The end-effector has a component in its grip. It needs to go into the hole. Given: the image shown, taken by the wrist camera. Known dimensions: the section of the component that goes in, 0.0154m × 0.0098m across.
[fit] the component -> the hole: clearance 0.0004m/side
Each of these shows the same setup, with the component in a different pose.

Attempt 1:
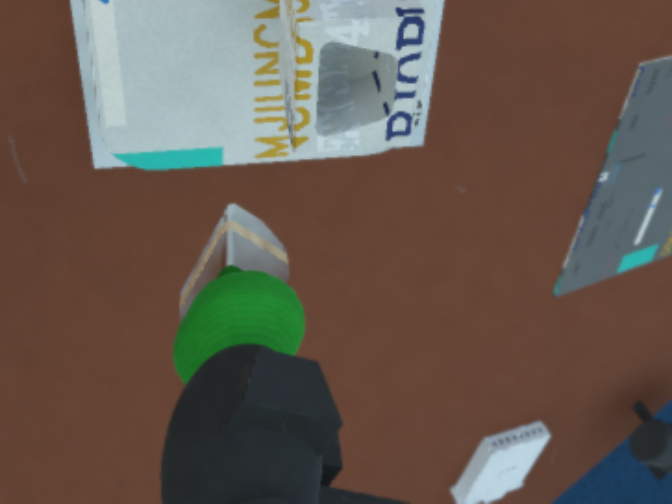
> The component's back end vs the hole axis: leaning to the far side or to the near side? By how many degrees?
4° to the near side
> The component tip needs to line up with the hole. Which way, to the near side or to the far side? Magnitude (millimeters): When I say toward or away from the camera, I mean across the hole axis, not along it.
11.9 mm to the near side
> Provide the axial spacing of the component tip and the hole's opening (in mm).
9.6

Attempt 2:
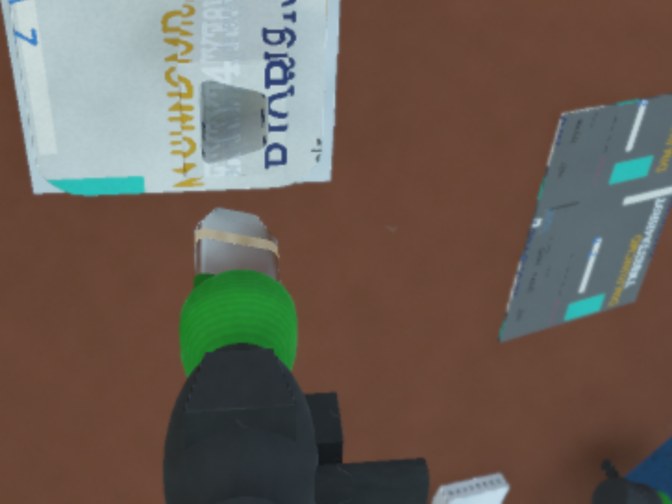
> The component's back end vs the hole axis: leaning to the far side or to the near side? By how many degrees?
0°
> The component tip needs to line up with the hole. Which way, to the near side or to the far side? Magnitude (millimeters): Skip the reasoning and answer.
0.0 mm
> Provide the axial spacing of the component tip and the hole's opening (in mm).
22.5

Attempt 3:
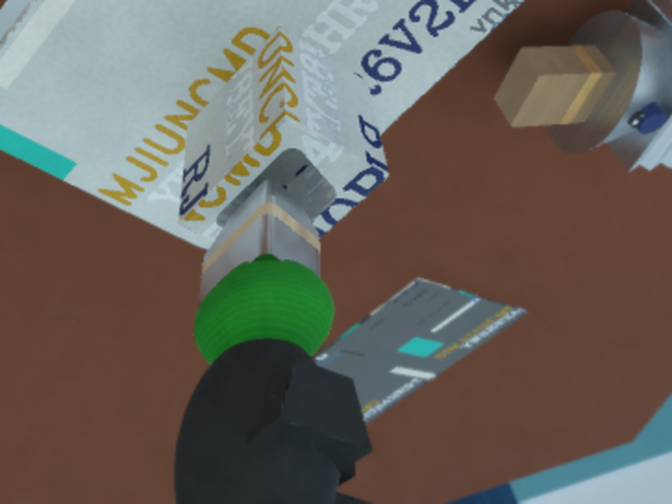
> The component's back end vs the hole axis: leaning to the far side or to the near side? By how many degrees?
6° to the far side
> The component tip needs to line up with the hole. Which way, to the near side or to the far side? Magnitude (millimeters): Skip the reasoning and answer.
0.3 mm to the far side
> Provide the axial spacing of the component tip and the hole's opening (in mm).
0.7
